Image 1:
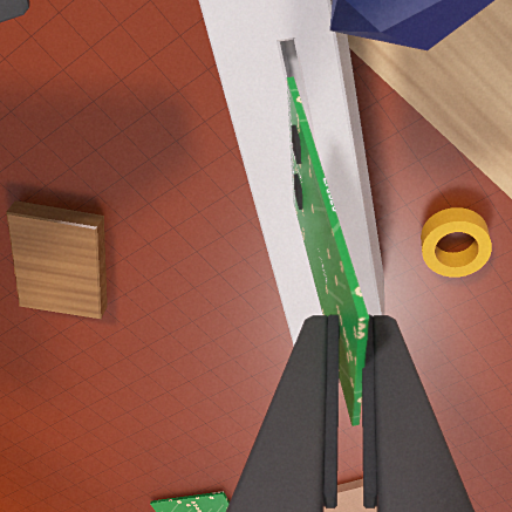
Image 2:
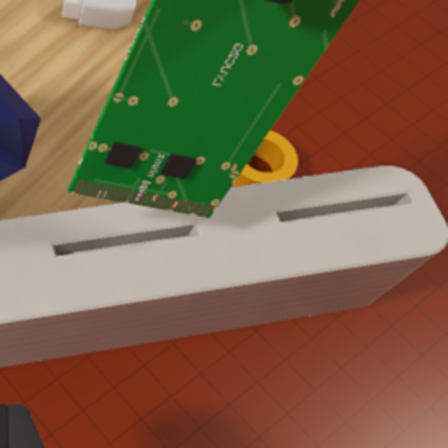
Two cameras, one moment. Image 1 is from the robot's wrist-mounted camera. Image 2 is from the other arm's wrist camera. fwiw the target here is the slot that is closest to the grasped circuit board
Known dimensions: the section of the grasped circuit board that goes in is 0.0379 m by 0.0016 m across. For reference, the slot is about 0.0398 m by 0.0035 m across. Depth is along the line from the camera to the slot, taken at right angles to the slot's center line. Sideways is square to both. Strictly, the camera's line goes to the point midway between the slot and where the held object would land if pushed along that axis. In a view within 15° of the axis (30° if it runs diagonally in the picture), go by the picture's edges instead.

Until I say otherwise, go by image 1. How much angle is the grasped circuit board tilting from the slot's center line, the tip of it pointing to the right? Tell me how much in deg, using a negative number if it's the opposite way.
-18.2
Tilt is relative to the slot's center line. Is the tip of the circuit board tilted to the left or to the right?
The tip is tilted to the left.
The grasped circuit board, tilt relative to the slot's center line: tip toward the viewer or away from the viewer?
toward
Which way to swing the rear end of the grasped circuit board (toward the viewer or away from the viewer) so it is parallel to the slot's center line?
toward
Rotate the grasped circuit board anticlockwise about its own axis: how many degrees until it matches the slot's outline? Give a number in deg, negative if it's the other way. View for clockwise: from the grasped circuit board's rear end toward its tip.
8.7
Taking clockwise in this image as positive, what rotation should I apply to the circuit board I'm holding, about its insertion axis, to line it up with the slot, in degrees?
-8.7°
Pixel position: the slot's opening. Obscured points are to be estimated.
(302, 117)
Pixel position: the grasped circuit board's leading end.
(293, 144)
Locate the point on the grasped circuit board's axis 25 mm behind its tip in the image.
(315, 221)
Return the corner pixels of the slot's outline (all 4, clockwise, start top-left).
(279, 42), (293, 40), (322, 184), (309, 185)
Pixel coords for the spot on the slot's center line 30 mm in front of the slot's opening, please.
(290, 176)
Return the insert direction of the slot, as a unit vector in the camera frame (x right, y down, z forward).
[0.03, -0.59, 0.80]
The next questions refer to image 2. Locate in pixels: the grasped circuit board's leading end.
(140, 204)
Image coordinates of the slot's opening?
(127, 238)
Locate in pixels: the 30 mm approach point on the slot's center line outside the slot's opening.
(159, 164)
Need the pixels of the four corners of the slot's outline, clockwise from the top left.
(53, 244), (195, 223), (199, 233), (56, 255)
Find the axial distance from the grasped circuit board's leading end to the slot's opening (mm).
16 mm
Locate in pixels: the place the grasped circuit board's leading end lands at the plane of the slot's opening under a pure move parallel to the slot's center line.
(124, 241)
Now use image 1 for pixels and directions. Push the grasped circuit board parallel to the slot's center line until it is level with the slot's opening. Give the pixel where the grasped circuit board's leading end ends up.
(299, 114)
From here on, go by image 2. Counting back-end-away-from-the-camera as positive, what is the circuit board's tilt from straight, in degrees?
20.3 degrees
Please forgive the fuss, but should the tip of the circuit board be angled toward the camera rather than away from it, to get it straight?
No
